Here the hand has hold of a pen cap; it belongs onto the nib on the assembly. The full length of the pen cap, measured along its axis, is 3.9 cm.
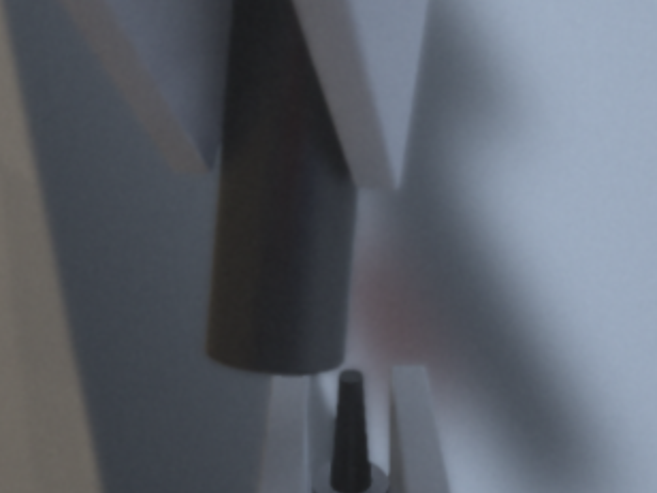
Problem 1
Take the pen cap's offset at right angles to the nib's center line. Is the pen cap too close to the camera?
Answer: Yes.
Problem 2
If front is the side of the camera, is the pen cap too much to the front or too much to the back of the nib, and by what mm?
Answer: Too much to the front, 5 mm.
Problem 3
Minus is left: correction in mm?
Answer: 5 mm
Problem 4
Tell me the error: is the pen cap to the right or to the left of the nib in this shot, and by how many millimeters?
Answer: To the left, 5 millimeters
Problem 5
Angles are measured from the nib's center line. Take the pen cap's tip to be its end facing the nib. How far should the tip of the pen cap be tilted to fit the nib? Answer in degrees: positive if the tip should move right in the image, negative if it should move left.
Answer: +5°
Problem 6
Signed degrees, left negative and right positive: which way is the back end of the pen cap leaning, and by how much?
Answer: +5°
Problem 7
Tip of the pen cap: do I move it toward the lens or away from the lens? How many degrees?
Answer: Away from the lens, 19°
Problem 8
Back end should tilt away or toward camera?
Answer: toward
